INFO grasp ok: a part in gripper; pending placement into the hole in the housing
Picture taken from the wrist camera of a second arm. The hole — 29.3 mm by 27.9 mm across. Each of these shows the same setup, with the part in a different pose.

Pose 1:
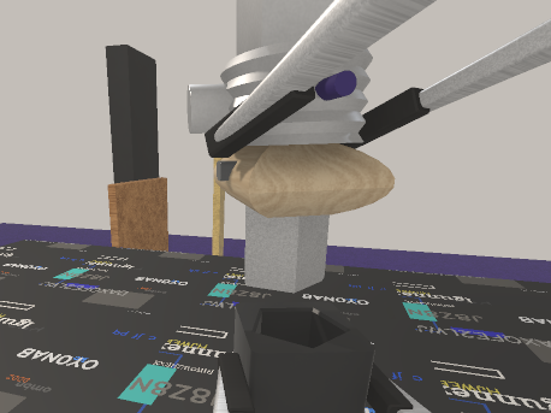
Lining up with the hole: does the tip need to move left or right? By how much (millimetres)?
7 mm right
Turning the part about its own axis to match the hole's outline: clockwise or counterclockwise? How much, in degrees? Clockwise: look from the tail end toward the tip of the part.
3.9 degrees clockwise
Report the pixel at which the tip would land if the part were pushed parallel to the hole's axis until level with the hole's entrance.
[278, 311]
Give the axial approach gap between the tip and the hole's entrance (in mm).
12

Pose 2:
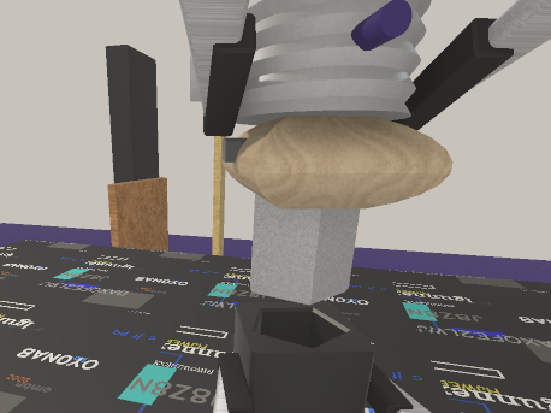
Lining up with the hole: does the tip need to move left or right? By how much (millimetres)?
2 mm right
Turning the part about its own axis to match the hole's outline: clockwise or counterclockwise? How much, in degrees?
0.0 degrees
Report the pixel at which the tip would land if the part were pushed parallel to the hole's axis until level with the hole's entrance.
[289, 341]
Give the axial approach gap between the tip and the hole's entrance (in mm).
17
